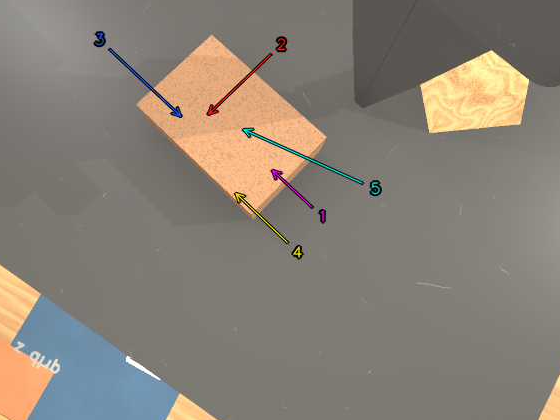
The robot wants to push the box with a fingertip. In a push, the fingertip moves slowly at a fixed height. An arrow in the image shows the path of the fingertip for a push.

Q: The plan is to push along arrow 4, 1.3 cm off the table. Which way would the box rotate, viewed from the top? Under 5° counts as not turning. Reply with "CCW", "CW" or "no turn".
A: CW
